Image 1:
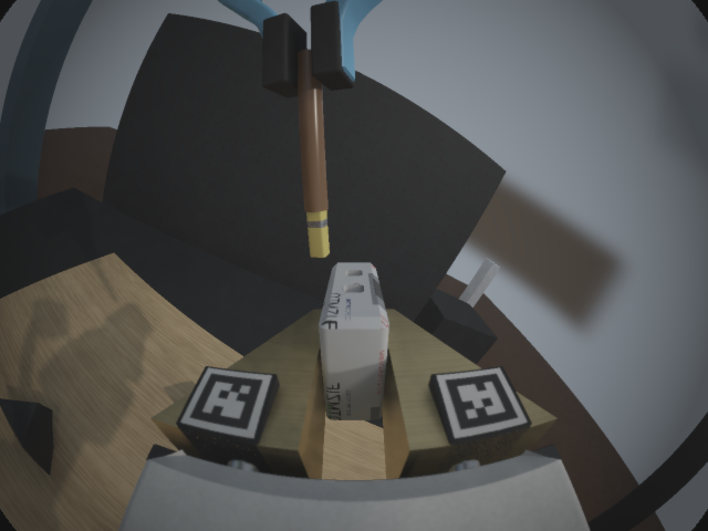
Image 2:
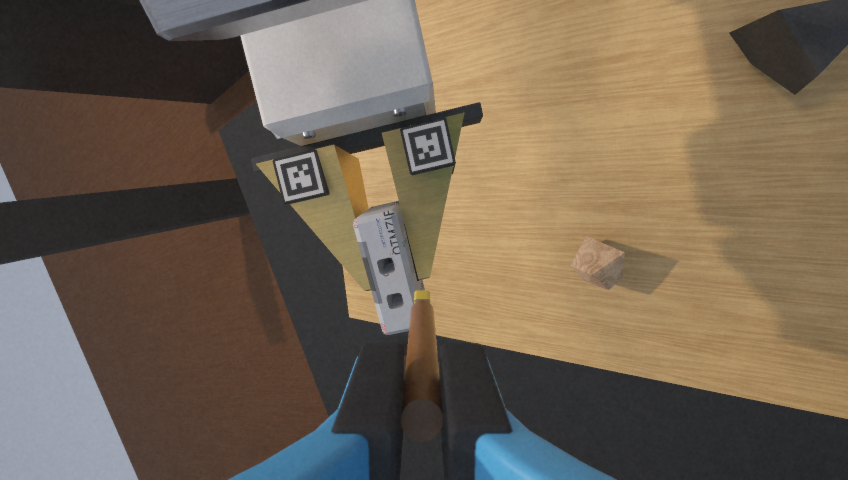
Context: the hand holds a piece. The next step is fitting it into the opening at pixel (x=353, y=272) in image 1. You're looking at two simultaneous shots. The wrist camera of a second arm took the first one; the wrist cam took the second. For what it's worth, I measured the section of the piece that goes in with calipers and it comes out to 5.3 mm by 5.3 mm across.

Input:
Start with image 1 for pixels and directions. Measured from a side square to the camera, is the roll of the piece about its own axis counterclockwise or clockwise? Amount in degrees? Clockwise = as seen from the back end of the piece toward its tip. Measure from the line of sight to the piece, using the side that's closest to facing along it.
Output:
Can't tell exactly from this view: somewhere between 44° clockwise and 12° clockwise. A closer look or another angle would help.

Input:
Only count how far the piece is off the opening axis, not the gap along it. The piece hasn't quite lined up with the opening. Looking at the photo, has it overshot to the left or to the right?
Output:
It has overshot to the left.

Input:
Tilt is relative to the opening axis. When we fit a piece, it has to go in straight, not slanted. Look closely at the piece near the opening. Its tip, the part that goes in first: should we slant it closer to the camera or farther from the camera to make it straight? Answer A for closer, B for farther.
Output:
A

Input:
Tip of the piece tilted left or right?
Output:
Right
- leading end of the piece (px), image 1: [320, 254]
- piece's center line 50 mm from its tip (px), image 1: [310, 98]
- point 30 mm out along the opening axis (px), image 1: [353, 181]
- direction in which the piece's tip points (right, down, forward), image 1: [0.04, 0.94, 0.34]
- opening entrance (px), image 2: [395, 301]
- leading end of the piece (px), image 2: [422, 297]
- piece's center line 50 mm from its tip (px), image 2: [422, 372]
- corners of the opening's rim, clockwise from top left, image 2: [385, 295], [400, 292], [404, 306], [389, 309]
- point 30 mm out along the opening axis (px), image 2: [384, 340]
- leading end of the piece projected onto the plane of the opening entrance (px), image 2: [422, 290]
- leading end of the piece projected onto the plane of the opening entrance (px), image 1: [320, 274]
